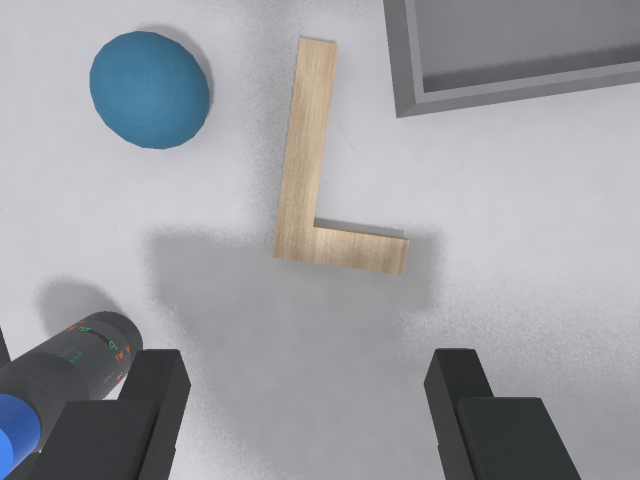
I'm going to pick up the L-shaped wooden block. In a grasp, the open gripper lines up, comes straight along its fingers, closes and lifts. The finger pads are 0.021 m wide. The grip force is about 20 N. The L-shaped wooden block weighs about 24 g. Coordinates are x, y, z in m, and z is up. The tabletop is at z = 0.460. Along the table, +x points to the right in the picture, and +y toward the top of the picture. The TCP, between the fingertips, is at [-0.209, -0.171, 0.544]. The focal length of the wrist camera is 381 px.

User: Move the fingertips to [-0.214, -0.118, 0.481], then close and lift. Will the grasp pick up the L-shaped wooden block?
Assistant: No

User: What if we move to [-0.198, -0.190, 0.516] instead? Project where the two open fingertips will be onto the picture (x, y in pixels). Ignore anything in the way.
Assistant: [234, 374] and [429, 373]
